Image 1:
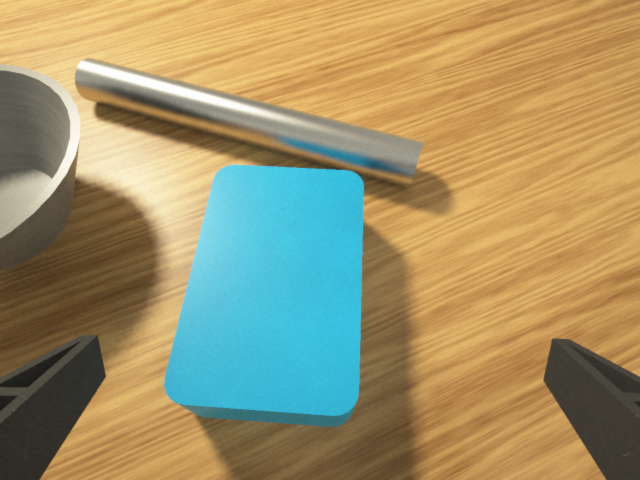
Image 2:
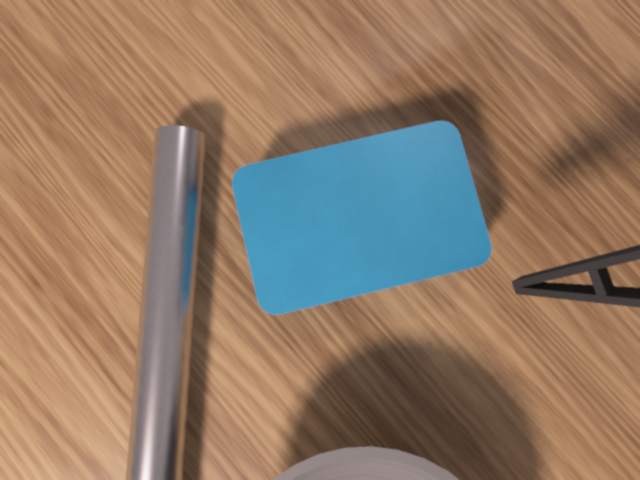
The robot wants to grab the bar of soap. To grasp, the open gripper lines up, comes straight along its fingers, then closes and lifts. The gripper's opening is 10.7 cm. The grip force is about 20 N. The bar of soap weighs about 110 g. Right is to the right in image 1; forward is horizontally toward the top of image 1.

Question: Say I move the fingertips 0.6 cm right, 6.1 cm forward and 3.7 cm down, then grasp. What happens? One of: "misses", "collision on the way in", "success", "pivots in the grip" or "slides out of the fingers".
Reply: success

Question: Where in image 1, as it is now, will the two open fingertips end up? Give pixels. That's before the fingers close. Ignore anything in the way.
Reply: (199, 223) and (477, 224)

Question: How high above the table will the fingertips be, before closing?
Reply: 1.7 cm

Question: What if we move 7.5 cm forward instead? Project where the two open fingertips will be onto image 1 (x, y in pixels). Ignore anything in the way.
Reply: (160, 128) and (486, 129)

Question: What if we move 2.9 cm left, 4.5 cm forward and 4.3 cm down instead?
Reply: (107, 267) and (387, 269)

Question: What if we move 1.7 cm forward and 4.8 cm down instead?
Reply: (174, 343) and (473, 345)

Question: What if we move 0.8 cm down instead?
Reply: (115, 364) and (533, 367)
